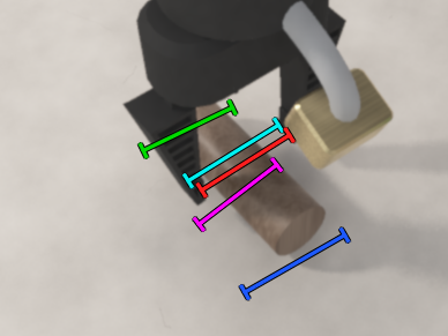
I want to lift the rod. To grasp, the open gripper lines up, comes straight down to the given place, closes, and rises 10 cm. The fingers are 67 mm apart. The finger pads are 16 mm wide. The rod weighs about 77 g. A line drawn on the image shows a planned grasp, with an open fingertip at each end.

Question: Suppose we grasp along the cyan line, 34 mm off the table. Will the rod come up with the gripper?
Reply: No.
